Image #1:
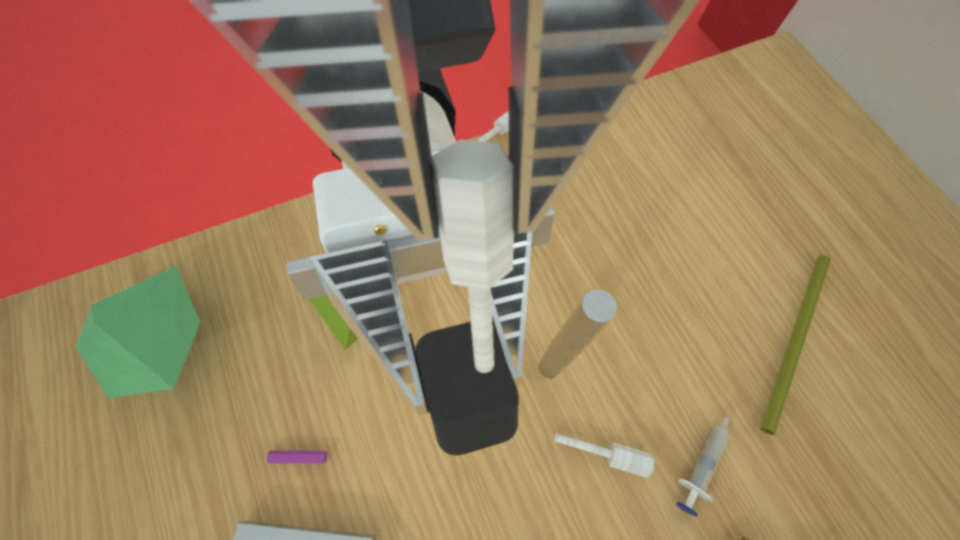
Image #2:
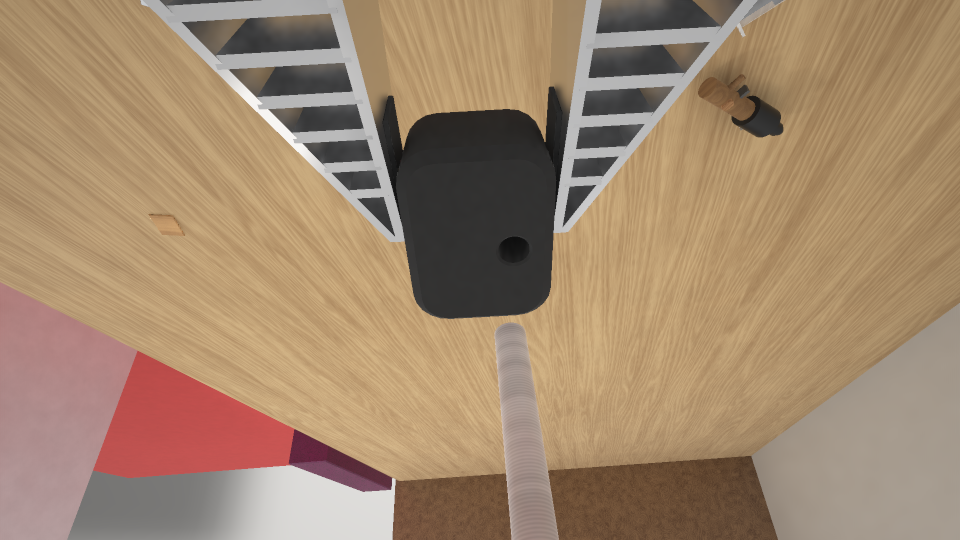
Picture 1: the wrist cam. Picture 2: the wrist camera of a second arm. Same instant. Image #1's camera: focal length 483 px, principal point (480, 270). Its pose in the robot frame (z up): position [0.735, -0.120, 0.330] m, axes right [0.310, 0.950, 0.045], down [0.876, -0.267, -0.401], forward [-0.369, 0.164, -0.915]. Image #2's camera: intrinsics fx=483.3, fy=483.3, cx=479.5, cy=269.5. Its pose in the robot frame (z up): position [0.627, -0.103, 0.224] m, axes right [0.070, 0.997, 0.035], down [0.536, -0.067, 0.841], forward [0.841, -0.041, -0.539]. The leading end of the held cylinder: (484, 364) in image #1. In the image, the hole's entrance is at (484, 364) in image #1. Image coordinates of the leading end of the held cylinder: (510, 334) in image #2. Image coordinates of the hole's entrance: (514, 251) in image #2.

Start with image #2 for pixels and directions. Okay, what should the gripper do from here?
Shift the held cylinder 3 mm to the right and 8 mm nearer to the camera. Then push it straight in.
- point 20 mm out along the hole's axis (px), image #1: (481, 327)
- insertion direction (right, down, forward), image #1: [0.05, 0.70, 0.71]
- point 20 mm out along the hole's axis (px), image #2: (525, 320)
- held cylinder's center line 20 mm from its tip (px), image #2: (521, 428)
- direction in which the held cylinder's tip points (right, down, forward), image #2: [-0.03, -0.59, 0.81]
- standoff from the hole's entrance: 14 mm
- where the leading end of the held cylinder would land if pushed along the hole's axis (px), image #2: (504, 287)
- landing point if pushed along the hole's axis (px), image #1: (486, 388)

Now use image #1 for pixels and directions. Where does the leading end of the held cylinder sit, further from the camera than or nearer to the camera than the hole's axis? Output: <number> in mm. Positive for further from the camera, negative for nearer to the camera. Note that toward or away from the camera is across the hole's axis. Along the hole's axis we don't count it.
-9

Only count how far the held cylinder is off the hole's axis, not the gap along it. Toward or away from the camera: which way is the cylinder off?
Toward the camera
